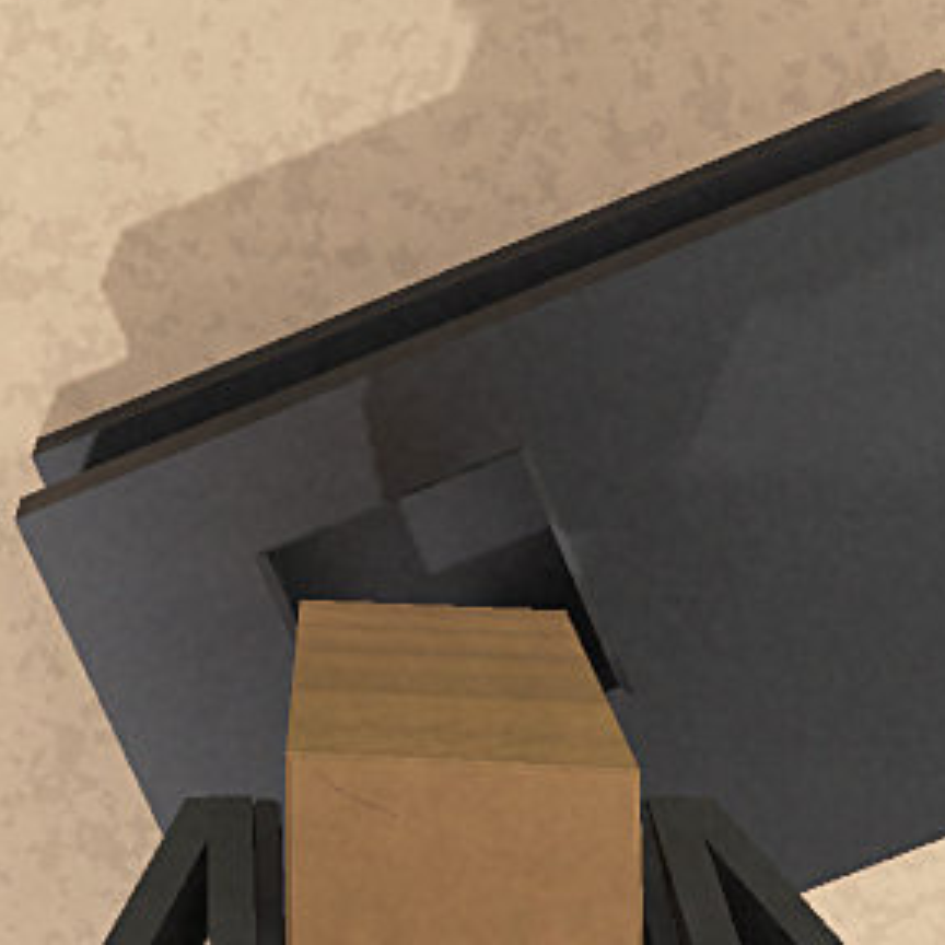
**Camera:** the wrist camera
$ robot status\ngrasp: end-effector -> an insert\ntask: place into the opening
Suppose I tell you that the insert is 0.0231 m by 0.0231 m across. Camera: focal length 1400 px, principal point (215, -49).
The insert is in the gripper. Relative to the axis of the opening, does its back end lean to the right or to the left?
left
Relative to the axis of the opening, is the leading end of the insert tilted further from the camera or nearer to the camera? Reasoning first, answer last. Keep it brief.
If it were straight, the insert would be seen about 37° from end-on
It's seen about 22° from end-on
Its back end leans 37 - 22 = 15° nearer to the camera, so its leading end points further from the camera
So: further
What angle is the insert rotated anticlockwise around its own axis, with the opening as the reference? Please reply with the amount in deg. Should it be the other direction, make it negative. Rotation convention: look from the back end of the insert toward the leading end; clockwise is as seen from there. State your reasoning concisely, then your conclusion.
Across its leading end, its midline runs from (304, 736) to (562, 749)
Matched to the opening, that would run from (314, 790) to (550, 695)
So it's rolled about 23° clockwise
So: -23
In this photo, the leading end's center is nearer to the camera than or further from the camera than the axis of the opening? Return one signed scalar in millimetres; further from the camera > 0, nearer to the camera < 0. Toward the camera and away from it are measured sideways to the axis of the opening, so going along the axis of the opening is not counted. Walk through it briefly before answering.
Leading end at (432, 742), opening at (445, 626)
Gap along the axis ≈ 13.3 mm
Pushed straight in, it lands at (410, 649)
Its miss has a component of 13.8 px further from the camera
Scale that way ≈ 9.71 px/mm
Offset = 13.8 / 9.71 = 1.4 mm
So: 1.4
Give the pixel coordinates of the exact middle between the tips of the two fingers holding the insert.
(440, 845)
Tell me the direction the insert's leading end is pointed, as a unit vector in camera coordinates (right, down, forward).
[0.09, 0.13, 0.99]
